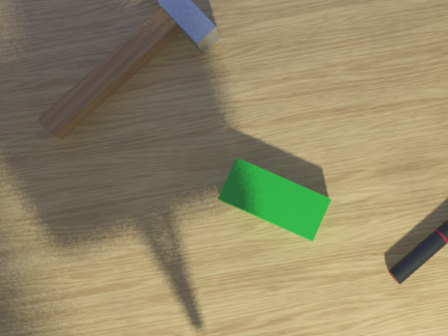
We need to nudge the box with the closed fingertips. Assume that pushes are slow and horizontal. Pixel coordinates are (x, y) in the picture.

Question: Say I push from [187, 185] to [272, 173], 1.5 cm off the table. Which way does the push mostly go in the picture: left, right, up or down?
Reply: right

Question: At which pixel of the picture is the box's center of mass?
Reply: [275, 200]

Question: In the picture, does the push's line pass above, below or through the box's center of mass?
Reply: Above it

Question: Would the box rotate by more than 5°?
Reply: Yes
